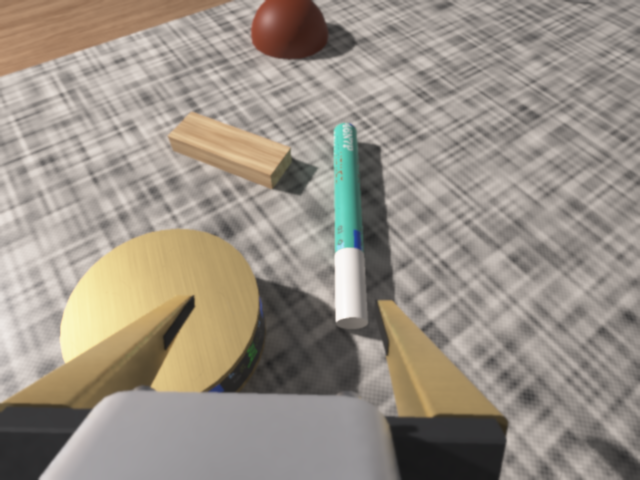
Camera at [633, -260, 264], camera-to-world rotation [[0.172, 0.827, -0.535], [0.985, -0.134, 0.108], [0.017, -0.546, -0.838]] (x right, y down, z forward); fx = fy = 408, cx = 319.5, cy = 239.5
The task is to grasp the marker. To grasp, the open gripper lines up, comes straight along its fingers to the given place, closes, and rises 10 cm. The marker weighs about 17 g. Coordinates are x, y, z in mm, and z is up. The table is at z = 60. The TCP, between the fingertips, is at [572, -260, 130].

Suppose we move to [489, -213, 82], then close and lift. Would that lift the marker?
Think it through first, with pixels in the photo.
Open fingertips: [296, 193] and [408, 196]
Their height above the table: 22 mm
Way in: clear.
Between the pads: nothing. They close 6 mm to the side of it.
Answer: No

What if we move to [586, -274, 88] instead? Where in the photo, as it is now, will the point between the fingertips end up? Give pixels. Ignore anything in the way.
[261, 380]

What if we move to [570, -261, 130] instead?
[281, 300]
